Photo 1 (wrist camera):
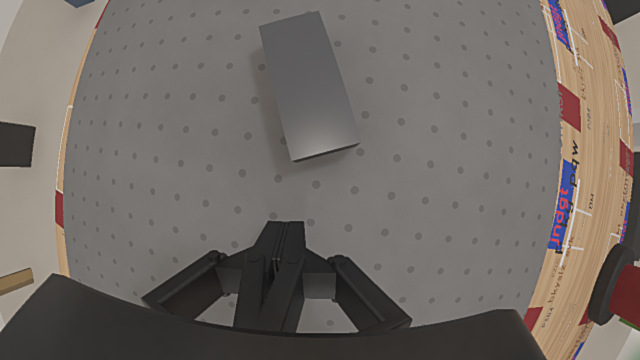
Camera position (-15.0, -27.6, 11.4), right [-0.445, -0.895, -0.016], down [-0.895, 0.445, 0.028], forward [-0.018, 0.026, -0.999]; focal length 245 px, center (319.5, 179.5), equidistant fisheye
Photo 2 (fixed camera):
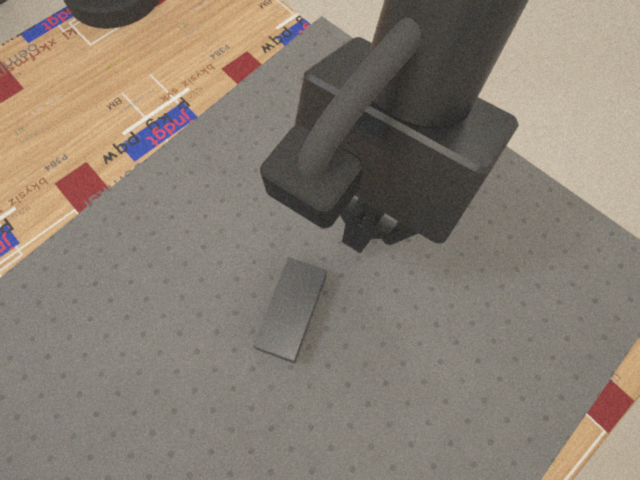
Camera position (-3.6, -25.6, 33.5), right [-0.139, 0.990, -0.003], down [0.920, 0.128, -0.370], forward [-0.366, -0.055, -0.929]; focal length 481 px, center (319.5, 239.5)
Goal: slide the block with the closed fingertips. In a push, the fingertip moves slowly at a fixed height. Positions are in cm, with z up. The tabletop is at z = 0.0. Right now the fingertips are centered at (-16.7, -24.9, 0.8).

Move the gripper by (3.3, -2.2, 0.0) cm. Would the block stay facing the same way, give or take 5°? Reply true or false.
true

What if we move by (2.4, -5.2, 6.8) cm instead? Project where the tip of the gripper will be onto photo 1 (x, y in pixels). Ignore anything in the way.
(433, 70)

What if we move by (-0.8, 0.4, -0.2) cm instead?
(287, 252)
